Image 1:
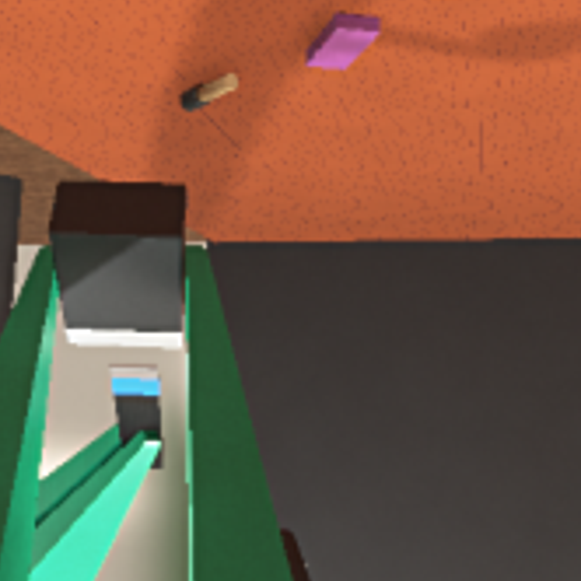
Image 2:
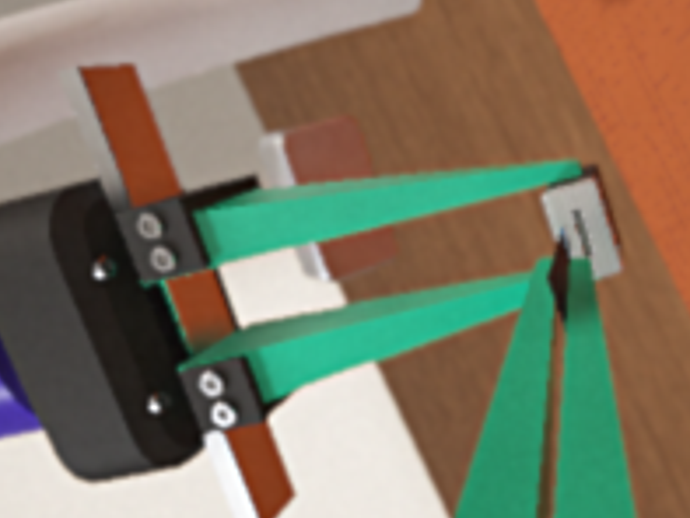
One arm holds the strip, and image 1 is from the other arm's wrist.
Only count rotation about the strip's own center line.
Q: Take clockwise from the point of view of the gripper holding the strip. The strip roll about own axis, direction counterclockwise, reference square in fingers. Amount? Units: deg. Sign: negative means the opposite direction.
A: 16
